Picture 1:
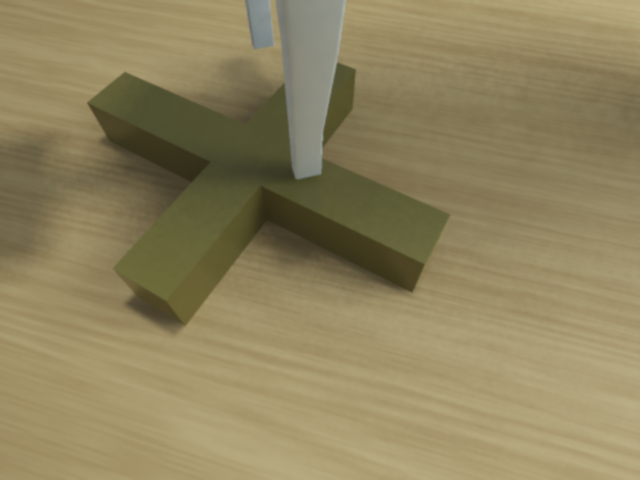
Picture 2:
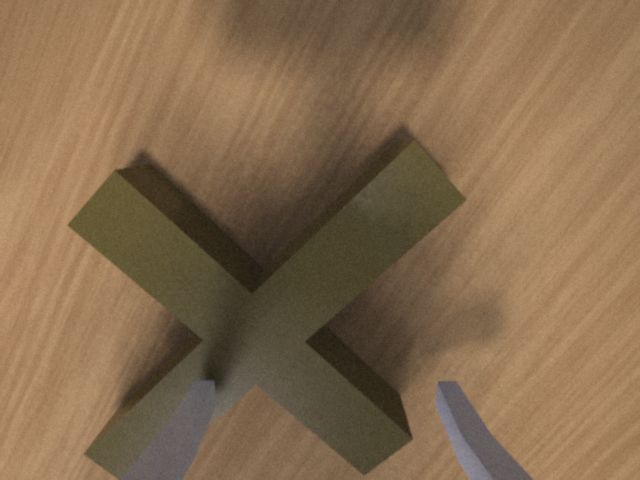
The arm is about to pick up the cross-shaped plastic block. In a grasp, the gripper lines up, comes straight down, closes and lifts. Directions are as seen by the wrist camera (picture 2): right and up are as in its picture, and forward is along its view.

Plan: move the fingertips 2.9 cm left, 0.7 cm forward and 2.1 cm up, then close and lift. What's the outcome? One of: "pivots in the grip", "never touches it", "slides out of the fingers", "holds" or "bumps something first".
holds

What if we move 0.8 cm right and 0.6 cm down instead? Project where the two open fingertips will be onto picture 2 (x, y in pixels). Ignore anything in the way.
(237, 408) and (458, 409)

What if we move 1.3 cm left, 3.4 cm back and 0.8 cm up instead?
(131, 414) and (427, 415)

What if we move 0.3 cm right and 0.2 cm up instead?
(224, 388) and (445, 388)
